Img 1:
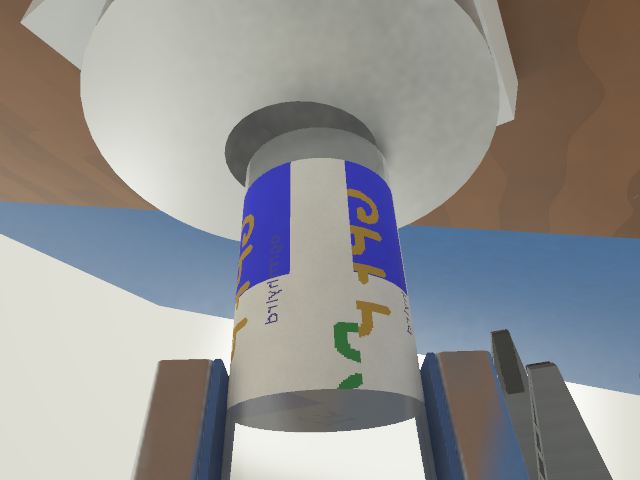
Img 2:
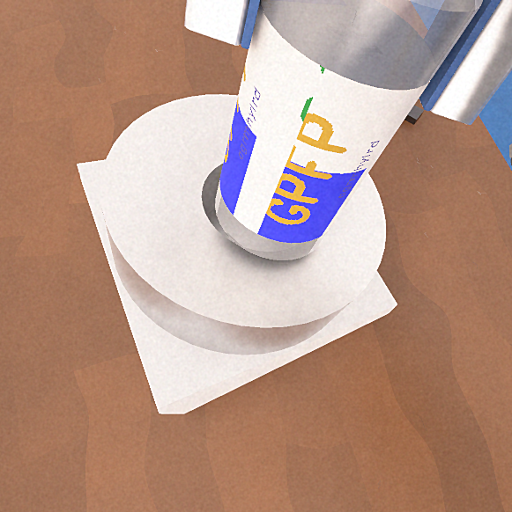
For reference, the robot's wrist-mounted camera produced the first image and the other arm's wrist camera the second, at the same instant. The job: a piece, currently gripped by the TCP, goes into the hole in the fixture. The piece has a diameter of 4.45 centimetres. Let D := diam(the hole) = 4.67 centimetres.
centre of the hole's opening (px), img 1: (302, 161)
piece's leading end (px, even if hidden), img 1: (317, 176)
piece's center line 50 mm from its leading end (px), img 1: (322, 324)
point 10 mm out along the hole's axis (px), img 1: (301, 187)
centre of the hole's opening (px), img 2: (260, 201)
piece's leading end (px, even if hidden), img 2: (271, 214)
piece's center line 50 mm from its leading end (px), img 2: (318, 106)
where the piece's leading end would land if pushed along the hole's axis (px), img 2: (270, 216)
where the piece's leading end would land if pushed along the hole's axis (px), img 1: (317, 173)
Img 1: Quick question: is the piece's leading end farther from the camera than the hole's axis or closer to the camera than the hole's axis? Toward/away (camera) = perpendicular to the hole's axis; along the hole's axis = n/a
farther
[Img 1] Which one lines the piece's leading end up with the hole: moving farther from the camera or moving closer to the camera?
closer
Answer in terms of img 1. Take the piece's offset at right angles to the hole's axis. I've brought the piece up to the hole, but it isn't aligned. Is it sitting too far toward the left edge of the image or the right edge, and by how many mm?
The right edge, 4.8 mm
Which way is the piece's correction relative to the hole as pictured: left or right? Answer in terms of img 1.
Left
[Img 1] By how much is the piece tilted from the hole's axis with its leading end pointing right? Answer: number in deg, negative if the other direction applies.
-1
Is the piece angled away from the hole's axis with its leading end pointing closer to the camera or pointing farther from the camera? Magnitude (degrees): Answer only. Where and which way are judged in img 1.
farther, 2°
